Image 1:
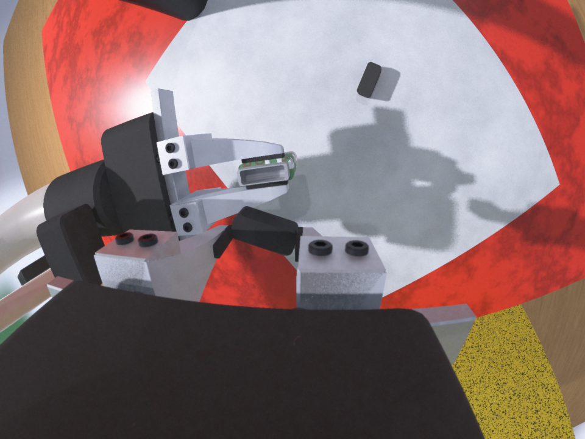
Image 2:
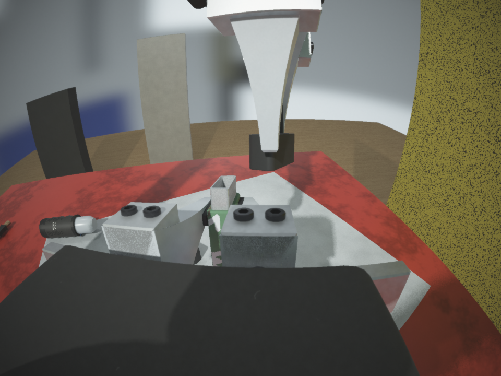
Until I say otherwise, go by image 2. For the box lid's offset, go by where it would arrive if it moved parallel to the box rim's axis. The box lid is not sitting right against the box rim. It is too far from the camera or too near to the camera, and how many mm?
Too near to the camera, by 1.3 mm.
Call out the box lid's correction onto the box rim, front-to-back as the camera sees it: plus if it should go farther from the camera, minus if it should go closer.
+1.3 mm
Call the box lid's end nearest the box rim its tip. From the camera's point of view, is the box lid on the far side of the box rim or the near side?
The near side
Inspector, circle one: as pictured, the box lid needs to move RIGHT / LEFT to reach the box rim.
Left
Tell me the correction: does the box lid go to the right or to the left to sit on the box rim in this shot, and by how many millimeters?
To the left, 21.9 millimeters
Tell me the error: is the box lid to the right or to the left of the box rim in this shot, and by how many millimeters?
To the right, 21.9 millimeters
